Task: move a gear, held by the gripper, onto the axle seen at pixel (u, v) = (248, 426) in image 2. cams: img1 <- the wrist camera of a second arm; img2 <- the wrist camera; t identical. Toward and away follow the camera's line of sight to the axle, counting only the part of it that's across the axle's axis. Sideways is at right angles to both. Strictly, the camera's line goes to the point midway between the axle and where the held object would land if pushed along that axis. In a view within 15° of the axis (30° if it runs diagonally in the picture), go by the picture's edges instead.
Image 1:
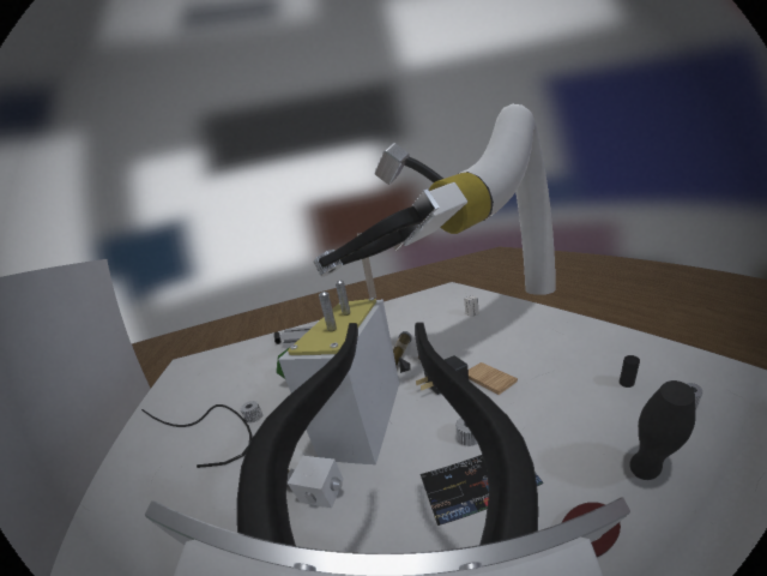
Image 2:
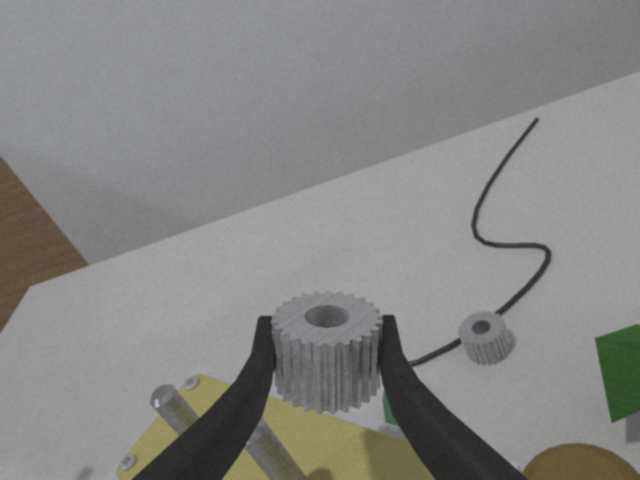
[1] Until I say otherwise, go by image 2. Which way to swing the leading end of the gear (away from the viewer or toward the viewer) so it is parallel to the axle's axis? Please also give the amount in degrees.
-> Away, 1 deg
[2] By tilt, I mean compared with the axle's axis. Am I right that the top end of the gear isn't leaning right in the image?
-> No
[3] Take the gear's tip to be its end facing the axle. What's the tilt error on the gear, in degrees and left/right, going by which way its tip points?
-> 25° left
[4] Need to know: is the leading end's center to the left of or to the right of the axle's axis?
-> Right
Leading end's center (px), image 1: [331, 270]
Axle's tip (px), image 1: [339, 281]
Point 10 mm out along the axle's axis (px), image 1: [337, 270]
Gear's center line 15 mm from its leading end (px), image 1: [325, 258]
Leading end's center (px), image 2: [327, 380]
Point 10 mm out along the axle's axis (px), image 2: [230, 402]
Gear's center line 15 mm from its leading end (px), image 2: [327, 326]
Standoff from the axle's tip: 8 mm
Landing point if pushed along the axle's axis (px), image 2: [339, 400]
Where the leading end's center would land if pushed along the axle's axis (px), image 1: [333, 278]
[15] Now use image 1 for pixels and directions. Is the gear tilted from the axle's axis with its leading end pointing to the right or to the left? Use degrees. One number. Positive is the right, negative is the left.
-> +17
